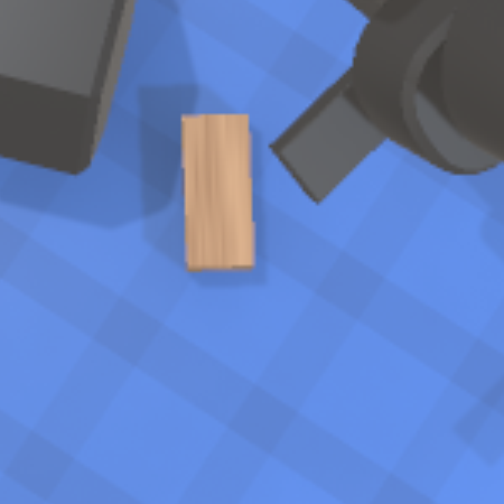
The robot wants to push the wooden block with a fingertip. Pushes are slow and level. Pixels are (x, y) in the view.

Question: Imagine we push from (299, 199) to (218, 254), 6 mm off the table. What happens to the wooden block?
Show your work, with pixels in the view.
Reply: In the view, it goes mostly left.
The center of mass is at (217, 193).
The push's line passes below the center of mass.
Pushing left, below the center of mass, turns it clockwise.
Answer: It slides, and turns clockwise by about 30° (seen from above).
